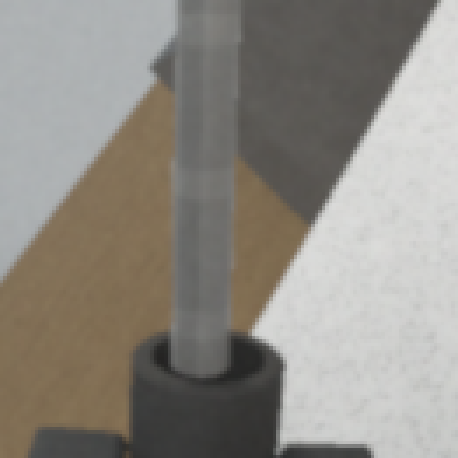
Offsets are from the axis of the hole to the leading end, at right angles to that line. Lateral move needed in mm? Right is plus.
1 mm
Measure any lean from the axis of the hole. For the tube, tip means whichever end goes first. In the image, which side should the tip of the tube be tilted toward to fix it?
Left
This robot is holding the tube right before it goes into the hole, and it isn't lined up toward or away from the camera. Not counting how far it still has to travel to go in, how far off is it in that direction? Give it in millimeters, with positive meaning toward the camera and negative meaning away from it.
+2 mm
